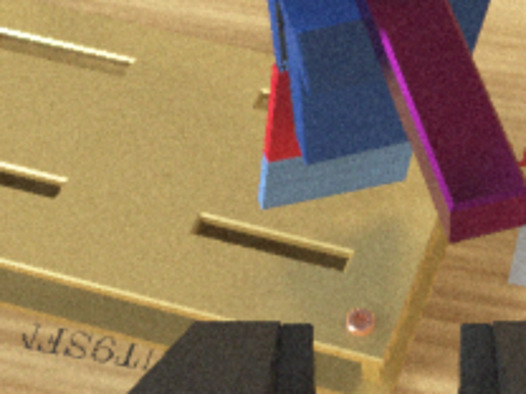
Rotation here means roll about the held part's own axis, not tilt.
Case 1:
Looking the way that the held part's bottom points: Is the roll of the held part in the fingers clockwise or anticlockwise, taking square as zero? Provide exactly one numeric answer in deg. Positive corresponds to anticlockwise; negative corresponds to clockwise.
4
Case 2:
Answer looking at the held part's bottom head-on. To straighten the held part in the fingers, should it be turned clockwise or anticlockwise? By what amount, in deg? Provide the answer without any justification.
4 deg anticlockwise
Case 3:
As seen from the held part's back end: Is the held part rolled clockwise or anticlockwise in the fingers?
Anticlockwise
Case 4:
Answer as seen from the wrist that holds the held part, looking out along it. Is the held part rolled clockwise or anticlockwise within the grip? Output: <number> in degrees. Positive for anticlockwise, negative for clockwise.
4
